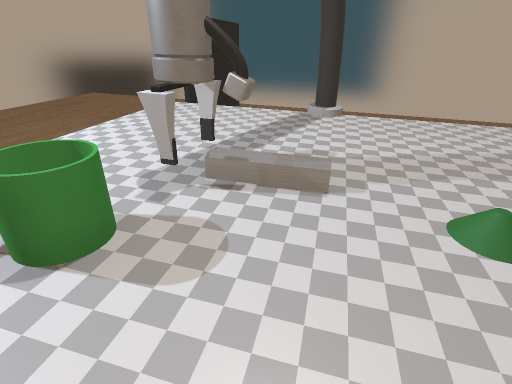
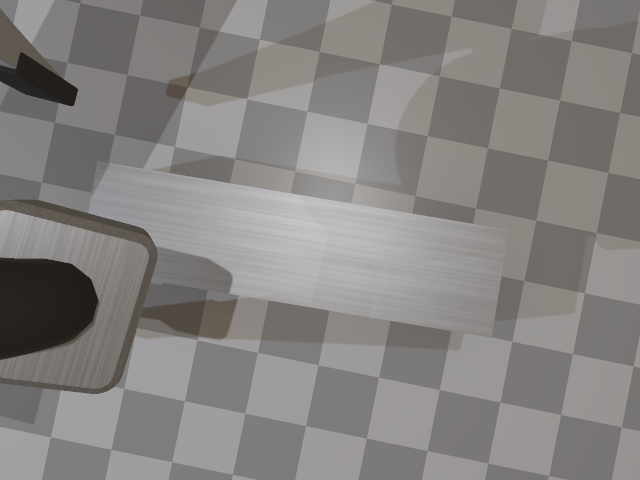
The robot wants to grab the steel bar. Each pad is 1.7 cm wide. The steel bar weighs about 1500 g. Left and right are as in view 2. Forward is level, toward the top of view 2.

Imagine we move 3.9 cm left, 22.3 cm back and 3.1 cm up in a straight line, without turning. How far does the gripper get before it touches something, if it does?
About 8.7 cm
